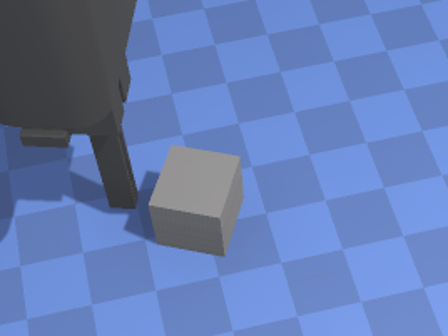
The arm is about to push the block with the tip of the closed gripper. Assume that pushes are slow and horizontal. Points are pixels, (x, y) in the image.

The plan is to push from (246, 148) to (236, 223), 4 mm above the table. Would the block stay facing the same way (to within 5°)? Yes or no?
No

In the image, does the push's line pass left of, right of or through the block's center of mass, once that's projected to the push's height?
Right of it

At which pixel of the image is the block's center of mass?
(198, 201)

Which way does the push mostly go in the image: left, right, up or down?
down
